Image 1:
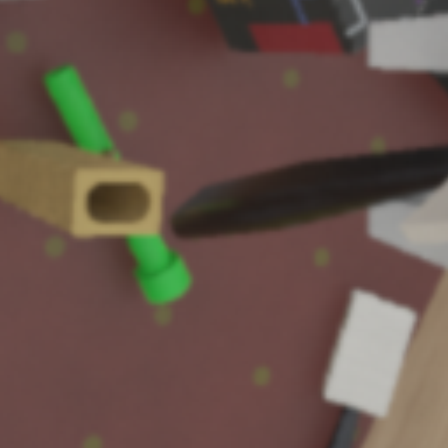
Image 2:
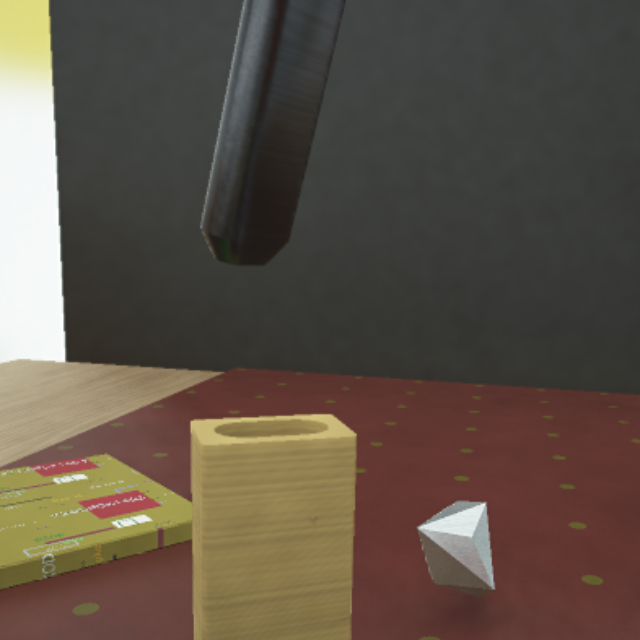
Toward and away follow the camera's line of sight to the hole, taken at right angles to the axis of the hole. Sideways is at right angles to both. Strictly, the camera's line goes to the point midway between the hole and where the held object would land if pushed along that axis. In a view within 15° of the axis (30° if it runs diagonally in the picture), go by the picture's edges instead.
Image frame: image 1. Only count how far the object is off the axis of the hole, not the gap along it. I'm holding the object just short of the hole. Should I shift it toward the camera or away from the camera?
I should shift it toward the camera.
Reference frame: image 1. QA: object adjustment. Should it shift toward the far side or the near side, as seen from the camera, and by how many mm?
Near side, 5 mm
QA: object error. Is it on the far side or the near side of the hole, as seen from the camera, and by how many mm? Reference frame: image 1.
Far side, 5 mm
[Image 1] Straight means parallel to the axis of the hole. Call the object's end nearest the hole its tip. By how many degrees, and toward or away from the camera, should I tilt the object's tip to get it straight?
13 degrees, toward the camera.
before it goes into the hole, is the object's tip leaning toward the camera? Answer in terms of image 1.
no
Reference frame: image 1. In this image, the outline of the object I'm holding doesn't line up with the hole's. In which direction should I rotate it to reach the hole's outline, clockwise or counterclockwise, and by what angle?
Clockwise, 37°.
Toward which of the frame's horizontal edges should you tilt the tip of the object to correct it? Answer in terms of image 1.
Toward the top edge
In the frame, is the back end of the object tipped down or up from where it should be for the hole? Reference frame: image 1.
up
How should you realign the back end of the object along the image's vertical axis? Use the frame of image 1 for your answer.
Tilt it down
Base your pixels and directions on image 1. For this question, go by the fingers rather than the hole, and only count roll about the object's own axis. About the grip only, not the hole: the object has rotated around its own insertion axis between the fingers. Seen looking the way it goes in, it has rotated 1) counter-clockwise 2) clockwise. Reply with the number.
1
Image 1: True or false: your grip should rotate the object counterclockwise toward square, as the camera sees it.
False
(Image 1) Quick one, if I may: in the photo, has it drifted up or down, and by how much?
Up, 3 mm
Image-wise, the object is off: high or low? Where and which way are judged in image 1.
High
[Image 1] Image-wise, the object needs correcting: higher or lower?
Lower
